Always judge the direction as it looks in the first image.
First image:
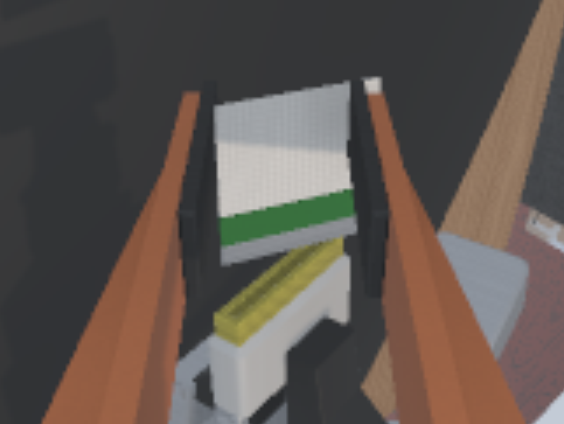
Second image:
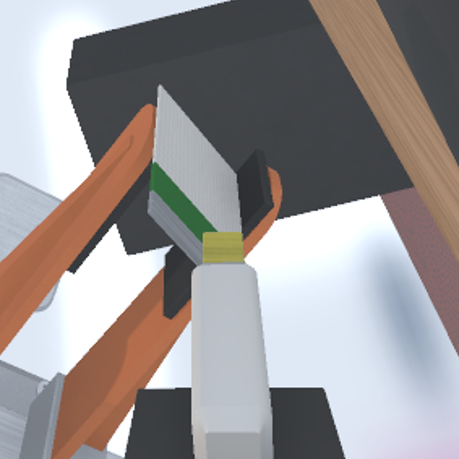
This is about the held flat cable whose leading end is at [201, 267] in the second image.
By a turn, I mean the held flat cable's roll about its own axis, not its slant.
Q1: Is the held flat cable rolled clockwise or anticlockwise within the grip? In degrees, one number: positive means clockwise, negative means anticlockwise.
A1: -22.2
